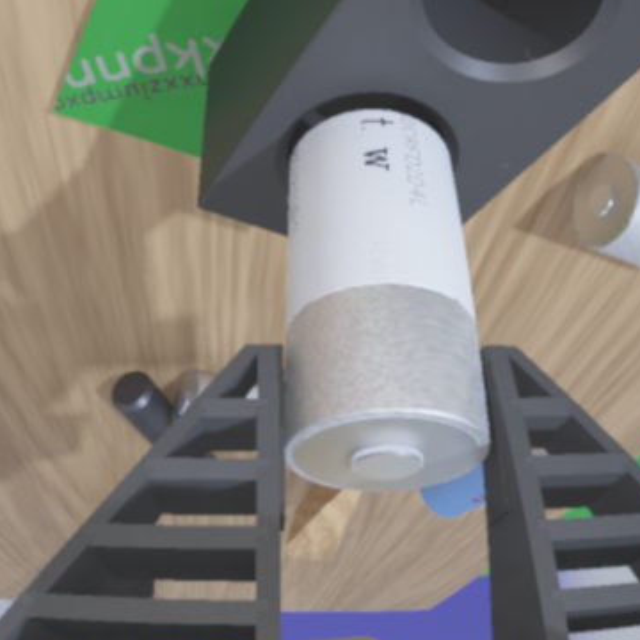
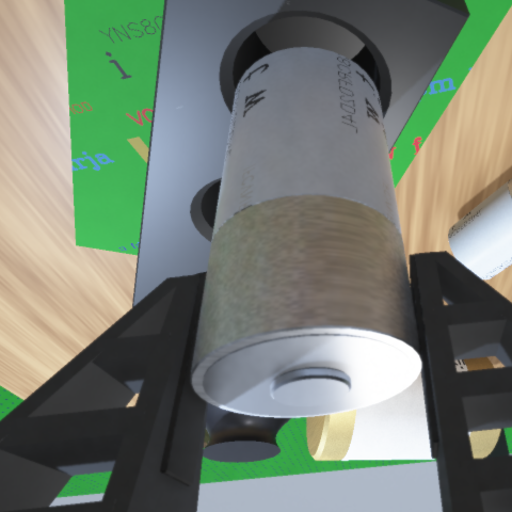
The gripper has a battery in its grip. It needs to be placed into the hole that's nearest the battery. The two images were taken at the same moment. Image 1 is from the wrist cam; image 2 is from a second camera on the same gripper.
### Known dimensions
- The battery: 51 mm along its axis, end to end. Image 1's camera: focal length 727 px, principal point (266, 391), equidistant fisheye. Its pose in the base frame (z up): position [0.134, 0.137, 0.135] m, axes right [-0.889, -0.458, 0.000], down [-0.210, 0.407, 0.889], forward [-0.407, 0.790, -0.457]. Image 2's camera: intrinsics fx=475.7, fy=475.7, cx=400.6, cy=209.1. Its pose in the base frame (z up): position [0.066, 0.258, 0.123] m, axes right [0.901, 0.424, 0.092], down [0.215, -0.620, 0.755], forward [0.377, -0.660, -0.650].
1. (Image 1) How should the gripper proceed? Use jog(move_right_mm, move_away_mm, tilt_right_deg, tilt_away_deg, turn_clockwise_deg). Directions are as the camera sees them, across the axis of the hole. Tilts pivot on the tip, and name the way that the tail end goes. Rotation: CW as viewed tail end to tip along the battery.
jog(-0.3, 1.7, 2, 1, 0)
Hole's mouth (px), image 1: (367, 162)
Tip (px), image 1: (370, 169)
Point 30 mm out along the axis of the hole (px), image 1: (384, 312)
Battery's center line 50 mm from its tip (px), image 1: (386, 457)
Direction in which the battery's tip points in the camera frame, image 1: [0.03, -0.88, 0.47]
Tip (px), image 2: (309, 110)
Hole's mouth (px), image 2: (308, 91)
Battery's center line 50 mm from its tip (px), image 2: (311, 381)
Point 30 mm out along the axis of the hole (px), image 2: (300, 216)
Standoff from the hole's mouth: 3.3 mm
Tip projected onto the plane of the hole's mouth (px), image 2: (310, 99)
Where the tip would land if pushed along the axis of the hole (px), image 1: (368, 155)
